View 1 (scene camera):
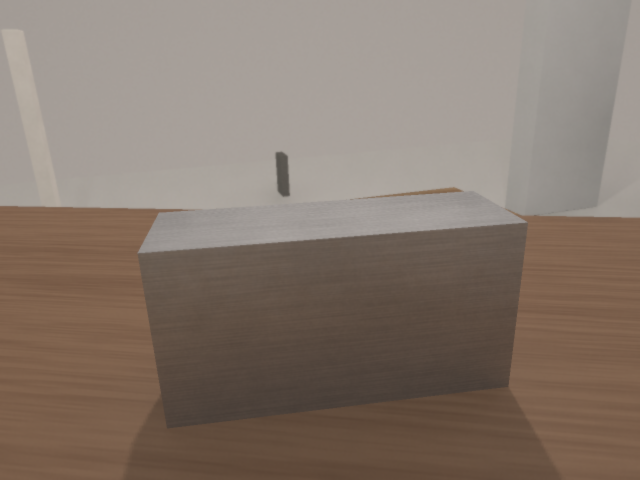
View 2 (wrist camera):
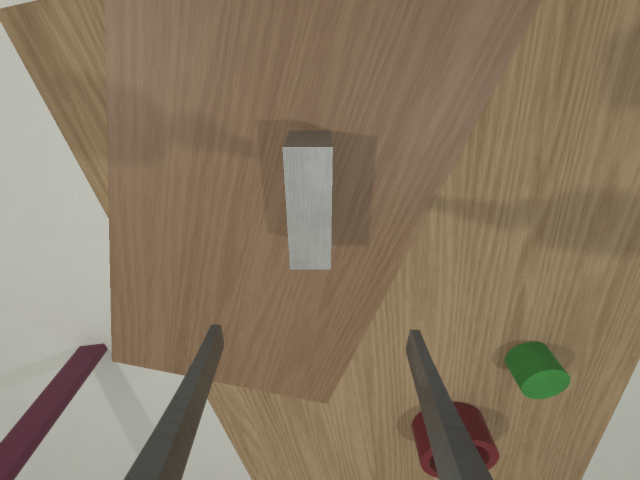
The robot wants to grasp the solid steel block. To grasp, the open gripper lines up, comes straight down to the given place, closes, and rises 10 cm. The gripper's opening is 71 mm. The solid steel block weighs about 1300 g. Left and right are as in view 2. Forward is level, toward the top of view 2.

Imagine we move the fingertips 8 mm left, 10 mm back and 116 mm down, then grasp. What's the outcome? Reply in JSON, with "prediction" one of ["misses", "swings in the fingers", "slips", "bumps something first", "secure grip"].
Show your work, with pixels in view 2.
Open fingertips: [257, 221] and [358, 223]
Their height above the table: 61 mm
Way in: clear.
Between the pads: nothing. They close 10 mm short of it.
Answer: {"prediction": "misses"}

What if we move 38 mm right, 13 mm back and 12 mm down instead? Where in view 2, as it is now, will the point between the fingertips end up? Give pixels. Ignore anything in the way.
[402, 337]

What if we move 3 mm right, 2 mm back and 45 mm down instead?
[323, 272]
